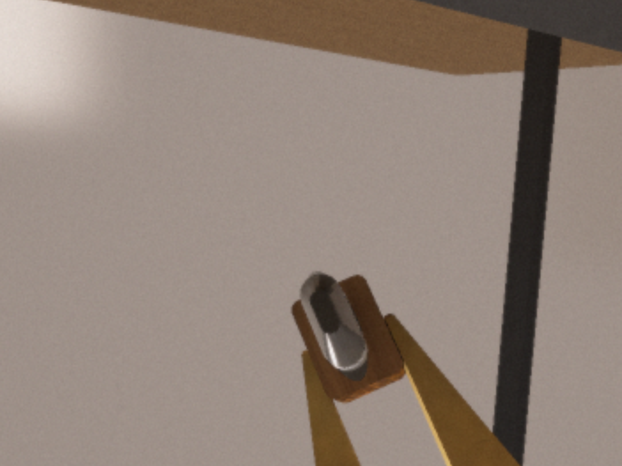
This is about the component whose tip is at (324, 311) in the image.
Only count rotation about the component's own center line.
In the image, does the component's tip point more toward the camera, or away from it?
Toward
